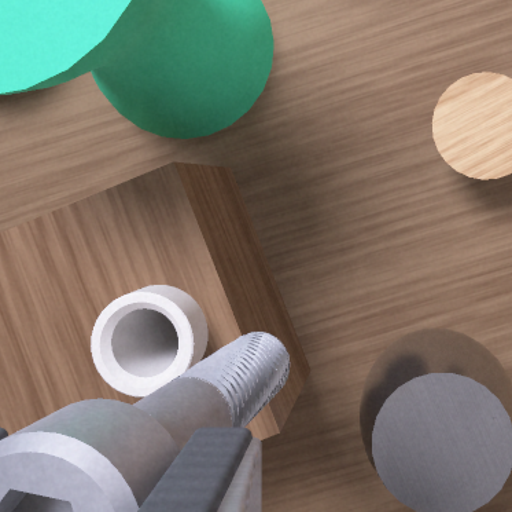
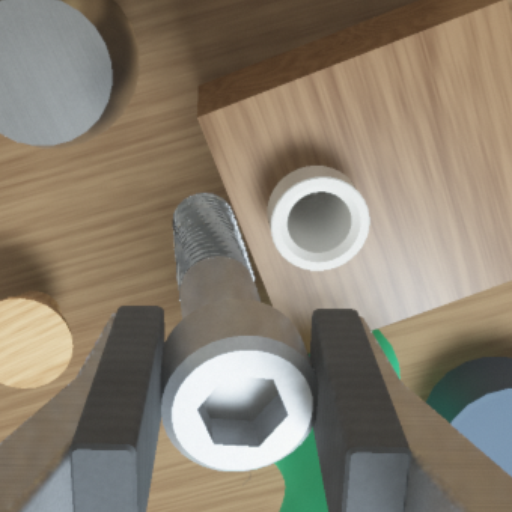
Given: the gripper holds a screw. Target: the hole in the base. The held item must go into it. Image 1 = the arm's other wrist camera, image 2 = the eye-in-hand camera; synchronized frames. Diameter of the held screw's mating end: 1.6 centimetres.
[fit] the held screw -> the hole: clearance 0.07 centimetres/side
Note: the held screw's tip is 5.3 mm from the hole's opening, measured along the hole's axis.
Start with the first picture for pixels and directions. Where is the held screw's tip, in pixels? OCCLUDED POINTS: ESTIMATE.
(259, 363)

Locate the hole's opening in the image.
(141, 345)

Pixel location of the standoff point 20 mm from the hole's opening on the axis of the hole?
(102, 368)

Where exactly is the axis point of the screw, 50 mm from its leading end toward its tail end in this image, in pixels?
(164, 442)

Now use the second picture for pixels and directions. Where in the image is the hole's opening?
(320, 225)

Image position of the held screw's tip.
(202, 220)

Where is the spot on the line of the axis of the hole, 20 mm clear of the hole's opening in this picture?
(333, 252)

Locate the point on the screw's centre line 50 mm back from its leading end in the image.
(222, 313)

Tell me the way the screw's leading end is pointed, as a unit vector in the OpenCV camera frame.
[-0.13, -0.36, 0.92]

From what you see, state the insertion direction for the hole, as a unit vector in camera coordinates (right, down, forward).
[-0.06, -0.33, 0.94]

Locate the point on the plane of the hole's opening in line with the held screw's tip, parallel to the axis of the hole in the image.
(202, 214)

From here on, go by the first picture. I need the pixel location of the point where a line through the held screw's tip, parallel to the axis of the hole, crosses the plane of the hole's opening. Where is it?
(264, 357)

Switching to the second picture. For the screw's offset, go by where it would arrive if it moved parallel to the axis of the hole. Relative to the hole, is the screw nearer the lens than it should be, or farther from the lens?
Nearer

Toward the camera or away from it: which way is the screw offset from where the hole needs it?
Toward

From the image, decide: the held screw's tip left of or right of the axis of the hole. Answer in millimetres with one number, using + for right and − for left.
-29.5

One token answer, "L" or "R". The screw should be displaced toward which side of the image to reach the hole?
R

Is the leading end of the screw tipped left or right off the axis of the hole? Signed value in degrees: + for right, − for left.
-4

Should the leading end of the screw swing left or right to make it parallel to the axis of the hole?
right

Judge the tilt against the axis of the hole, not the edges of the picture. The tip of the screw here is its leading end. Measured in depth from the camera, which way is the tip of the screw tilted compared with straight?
Toward the camera
